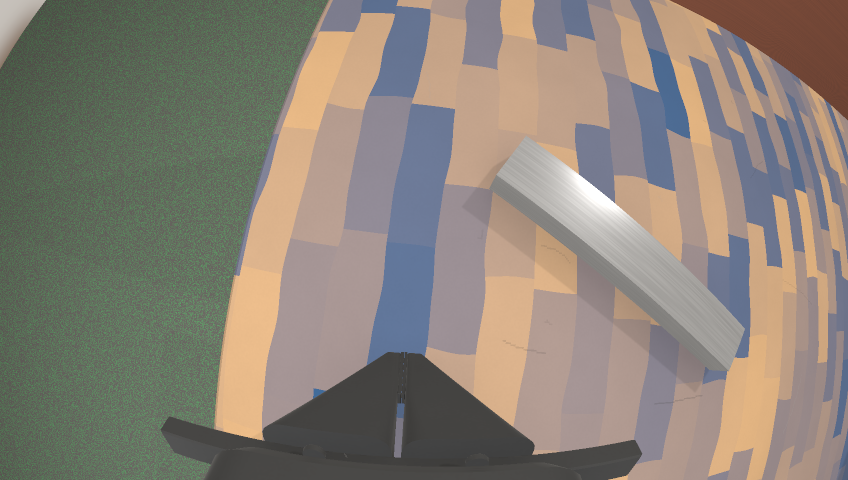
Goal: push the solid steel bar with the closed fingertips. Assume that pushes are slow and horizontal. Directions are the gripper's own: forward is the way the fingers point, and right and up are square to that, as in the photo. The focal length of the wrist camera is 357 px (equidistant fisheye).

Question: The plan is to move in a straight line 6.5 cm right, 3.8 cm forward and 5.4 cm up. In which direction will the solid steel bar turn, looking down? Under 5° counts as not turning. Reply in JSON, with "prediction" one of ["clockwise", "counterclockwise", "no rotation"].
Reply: {"prediction": "clockwise"}

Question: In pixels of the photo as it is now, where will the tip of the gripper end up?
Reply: [581, 181]
